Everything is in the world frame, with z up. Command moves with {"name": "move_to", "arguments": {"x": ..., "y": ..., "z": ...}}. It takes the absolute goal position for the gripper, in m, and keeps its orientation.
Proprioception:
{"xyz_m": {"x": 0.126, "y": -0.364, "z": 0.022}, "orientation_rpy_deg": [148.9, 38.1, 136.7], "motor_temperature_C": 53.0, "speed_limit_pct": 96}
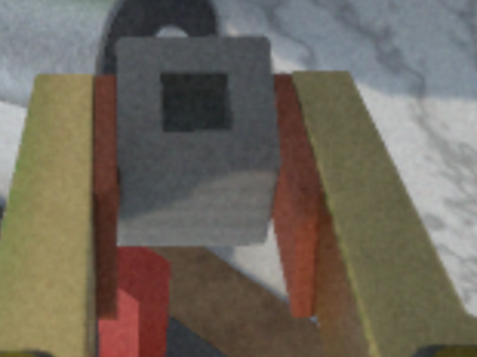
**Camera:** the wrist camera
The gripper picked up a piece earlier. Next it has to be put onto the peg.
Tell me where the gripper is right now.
{"x": 0.126, "y": -0.364, "z": 0.022}
